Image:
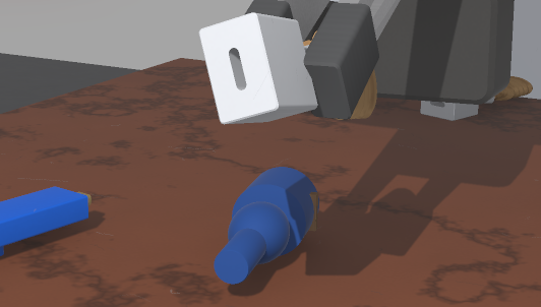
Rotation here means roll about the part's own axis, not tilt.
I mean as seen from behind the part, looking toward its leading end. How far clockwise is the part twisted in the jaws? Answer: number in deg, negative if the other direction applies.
18.1
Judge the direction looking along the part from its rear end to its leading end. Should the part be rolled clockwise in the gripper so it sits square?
no
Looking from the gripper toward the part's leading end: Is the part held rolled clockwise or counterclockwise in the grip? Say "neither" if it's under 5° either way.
clockwise
